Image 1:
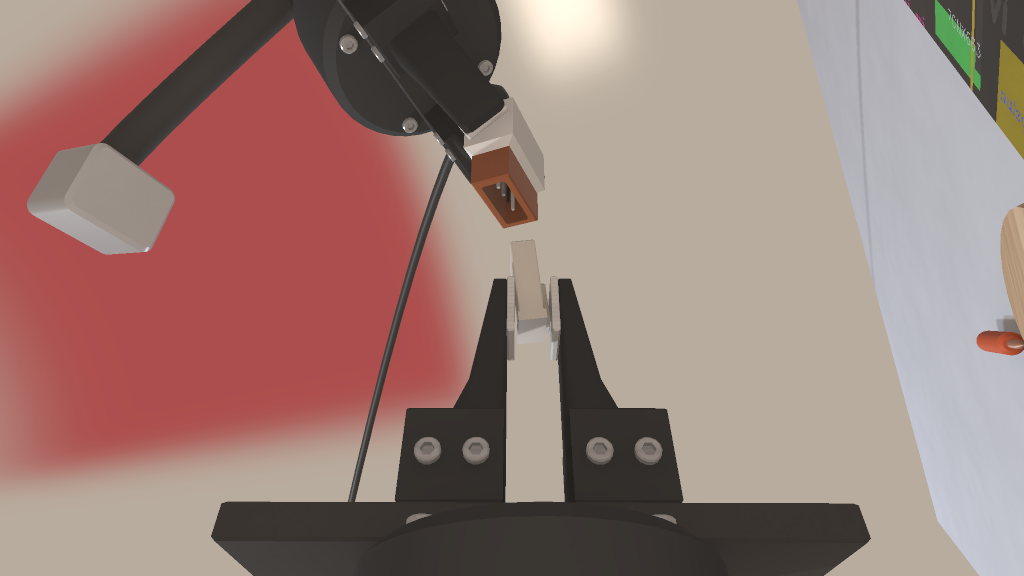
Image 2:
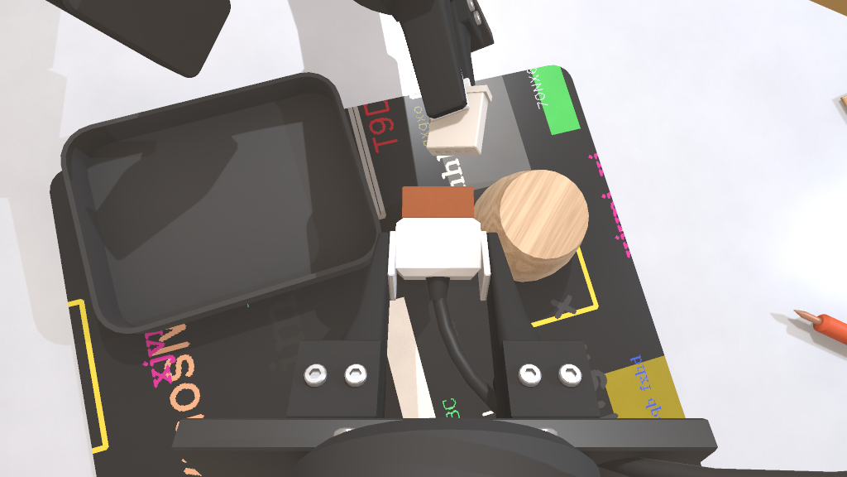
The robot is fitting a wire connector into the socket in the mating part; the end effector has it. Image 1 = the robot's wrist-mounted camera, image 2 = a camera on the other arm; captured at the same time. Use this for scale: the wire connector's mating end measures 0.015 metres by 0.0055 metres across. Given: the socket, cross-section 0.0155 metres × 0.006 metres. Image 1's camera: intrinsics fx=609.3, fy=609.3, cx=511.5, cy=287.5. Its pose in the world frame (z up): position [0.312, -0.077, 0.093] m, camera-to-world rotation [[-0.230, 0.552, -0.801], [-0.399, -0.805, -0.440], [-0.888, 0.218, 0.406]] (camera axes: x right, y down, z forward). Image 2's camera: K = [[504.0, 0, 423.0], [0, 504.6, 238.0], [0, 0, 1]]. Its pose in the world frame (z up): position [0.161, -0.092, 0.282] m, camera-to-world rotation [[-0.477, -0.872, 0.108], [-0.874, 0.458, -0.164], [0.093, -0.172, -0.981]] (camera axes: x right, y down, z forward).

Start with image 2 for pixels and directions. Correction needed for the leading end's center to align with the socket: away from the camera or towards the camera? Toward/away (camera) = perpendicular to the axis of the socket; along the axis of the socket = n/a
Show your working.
Image 2: leading end at [453, 151], socket at [437, 190]
Image 1: leading end at [521, 254], socket at [505, 203]
Let g be the gap along the axis, d the offset away from image 2's camera, and s the offset to the right in image 2
s ≈ 4.5 mm
In image 2 it looks 11.0 mm out along the axis: 0.96 g - 0.28 d = 11.0
In image 1 it looks 3.7 mm across the axis (right is positive): 0.94 d + 0.34 s = 3.7
Solving: g = 12.1 mm, d = 2.3 mm
Final answer: Towards
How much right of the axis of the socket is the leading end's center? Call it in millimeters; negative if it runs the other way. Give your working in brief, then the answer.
Leading end at [453, 151], socket at [437, 190]
Gap along the axis ≈ 12.1 mm
Pushed straight in, it lands at [453, 193]
Its miss has a component of 16.2 px right
Scale that way ≈ 3.61 px/mm
Offset = 16.2 / 3.61 = 4.5 mm
Final answer: +4.5
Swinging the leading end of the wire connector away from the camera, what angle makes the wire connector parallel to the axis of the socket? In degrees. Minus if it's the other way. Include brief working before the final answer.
Leading end at [453, 151]
10 mm back along its center line: [458, 119]
If it were straight, that would be at [452, 118]
The difference has a component of 0.9 px away from the camera
At about 1.45 px/mm, that's 0.9 / 1.45 = 0.6 mm
Its back end leans asin(0.6 / 10) = 3° that way, so its leading end points towards the camera
Final answer: +3
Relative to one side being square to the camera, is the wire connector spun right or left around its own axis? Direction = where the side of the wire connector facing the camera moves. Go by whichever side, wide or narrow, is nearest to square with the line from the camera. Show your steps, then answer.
Across its leading end, its midline runs from [428, 152] to [478, 151]
Square to the camera, that would run from [427, 147] to [479, 155]
So it's rolled about 22° left
Final answer: Left
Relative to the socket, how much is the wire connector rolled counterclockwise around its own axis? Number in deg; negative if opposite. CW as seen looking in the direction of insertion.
-22
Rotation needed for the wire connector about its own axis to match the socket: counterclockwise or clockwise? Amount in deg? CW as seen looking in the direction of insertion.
22° counterclockwise
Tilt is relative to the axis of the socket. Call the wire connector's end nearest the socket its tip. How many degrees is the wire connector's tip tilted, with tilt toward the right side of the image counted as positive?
-9°
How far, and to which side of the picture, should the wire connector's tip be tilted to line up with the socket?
9° to the right
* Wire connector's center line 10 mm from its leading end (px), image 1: [526, 294]
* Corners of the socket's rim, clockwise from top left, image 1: [480, 187], [504, 181], [529, 219], [506, 224]
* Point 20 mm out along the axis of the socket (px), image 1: [505, 276]
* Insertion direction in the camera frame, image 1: [0.00, -0.87, 0.50]
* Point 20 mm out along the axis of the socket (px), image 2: [437, 122]
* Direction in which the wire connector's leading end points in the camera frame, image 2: [-0.15, 0.96, -0.24]
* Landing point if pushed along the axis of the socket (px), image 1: [521, 212]
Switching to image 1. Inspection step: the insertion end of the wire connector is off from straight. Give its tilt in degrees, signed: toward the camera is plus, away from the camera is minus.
7°
